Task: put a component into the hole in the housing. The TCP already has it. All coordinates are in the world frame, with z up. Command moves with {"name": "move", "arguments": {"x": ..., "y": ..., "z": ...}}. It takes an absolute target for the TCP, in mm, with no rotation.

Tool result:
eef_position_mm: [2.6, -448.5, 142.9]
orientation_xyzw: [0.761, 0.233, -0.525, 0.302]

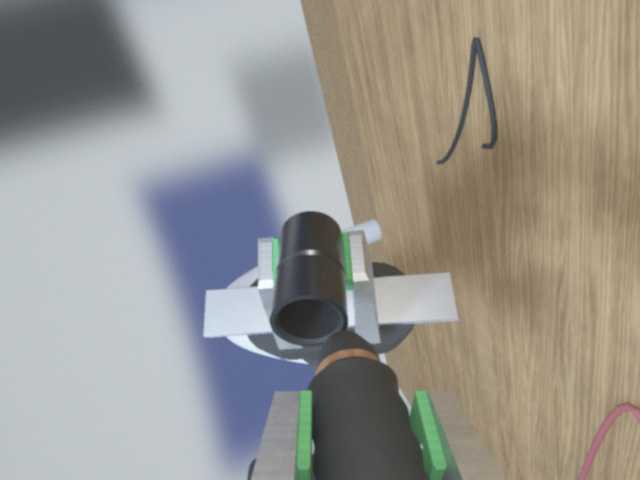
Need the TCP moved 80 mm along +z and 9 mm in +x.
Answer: {"name": "move", "arguments": {"x": 11.6, "y": -448.5, "z": 222.9}}
